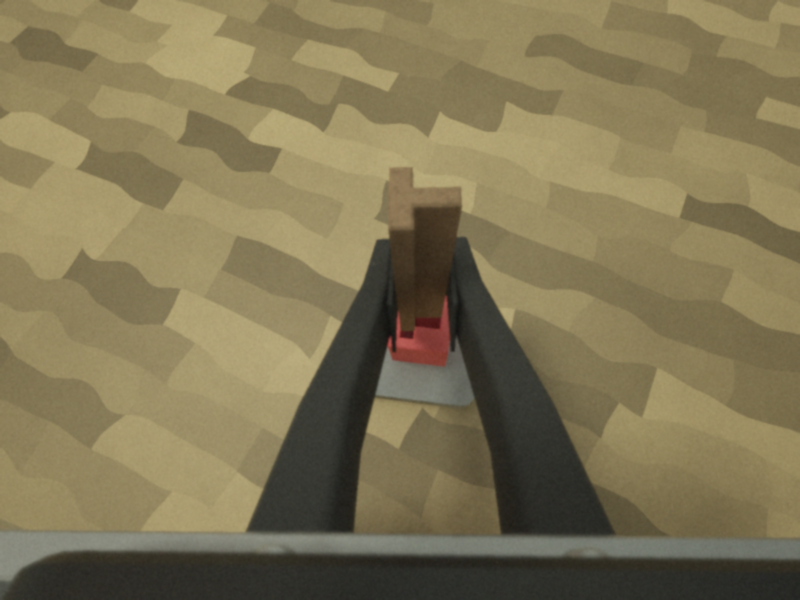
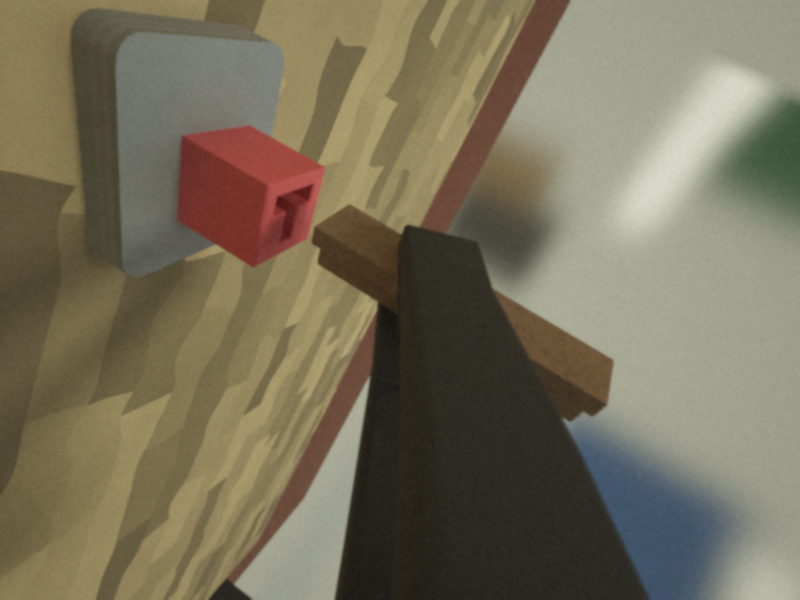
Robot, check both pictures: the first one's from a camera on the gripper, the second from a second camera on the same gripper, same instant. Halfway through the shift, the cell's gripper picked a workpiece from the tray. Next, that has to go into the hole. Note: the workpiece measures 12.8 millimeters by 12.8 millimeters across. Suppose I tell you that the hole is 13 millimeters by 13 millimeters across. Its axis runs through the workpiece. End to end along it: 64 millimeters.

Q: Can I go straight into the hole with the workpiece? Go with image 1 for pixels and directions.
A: Not yet. Twist the workpiece 7° clockwise, as seen from its rear end. Then guide it straight in.
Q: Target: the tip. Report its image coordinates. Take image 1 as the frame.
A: (421, 311)
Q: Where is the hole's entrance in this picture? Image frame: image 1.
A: (421, 320)
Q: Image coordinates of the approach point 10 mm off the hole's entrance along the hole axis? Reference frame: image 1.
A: (420, 311)
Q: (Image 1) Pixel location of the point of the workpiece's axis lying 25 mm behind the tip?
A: (422, 281)
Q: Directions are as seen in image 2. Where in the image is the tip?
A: (326, 237)
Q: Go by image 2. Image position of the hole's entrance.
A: (291, 216)
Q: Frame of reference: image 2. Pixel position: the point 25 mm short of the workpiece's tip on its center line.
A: (422, 296)
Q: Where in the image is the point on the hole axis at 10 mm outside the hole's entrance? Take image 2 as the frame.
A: (328, 238)
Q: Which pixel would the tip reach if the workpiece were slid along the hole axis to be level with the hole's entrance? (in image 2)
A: (291, 217)
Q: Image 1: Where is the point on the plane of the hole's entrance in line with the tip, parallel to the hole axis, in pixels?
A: (421, 320)
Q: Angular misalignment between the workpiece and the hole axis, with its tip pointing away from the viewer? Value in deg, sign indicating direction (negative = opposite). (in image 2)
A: -1
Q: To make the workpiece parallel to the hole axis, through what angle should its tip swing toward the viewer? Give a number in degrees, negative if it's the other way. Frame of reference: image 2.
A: -1
